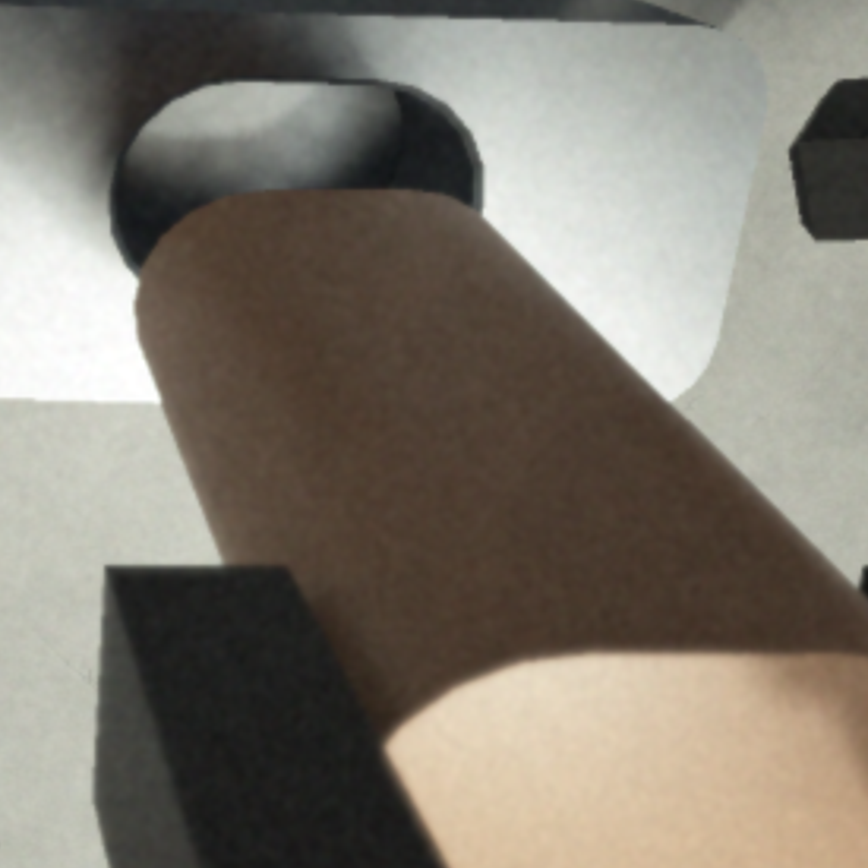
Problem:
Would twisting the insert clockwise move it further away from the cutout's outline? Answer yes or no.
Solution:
No

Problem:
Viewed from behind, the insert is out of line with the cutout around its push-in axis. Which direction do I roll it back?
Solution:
Clockwise

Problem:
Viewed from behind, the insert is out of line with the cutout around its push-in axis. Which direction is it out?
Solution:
Counterclockwise

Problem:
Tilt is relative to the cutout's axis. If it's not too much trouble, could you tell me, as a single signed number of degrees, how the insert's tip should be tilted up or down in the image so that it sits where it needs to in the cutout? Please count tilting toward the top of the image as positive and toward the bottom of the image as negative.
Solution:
-4°

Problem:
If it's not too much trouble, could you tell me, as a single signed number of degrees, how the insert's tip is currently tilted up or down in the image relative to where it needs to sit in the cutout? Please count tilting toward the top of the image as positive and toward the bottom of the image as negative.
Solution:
+4°

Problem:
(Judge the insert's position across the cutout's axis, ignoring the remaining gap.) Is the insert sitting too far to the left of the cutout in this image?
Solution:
Yes

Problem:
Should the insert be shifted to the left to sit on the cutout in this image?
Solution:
No

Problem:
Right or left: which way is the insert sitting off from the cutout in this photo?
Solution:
left

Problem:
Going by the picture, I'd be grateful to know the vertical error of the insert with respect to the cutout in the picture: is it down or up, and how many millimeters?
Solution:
Down, 6 mm

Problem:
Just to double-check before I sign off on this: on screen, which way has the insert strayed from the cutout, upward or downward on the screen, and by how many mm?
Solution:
Downward, 6 mm

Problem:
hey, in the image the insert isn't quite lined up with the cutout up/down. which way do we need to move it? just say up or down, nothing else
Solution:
up
